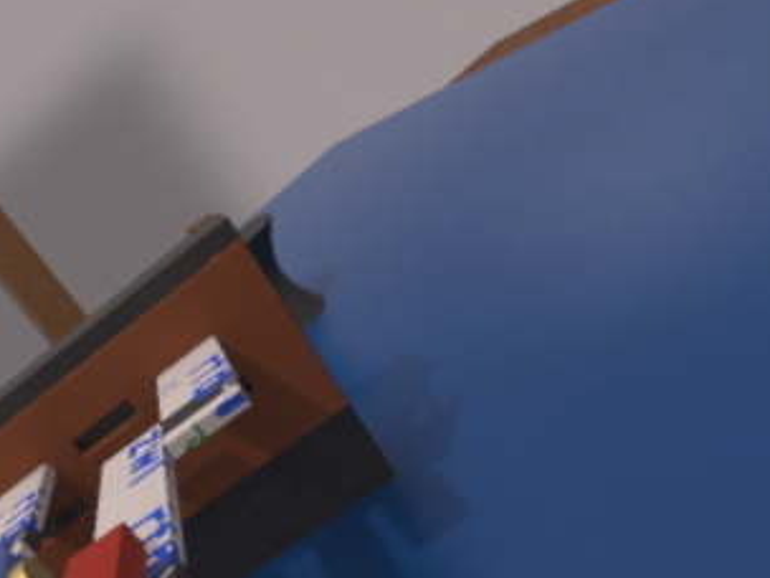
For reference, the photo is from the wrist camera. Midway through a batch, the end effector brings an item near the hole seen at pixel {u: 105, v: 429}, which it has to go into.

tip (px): [136, 449]
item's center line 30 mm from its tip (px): [136, 510]
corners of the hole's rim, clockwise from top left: [72, 443], [127, 400], [139, 414], [83, 456]
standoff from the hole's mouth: 9 mm
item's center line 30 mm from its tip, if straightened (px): [136, 510]
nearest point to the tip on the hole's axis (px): [103, 442]
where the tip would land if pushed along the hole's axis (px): [136, 435]
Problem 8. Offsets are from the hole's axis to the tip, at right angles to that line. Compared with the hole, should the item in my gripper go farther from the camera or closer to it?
It should go closer to the camera.
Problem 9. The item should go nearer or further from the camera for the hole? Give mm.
Nearer, 1 mm.
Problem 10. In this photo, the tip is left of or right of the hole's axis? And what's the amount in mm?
right, 7 mm
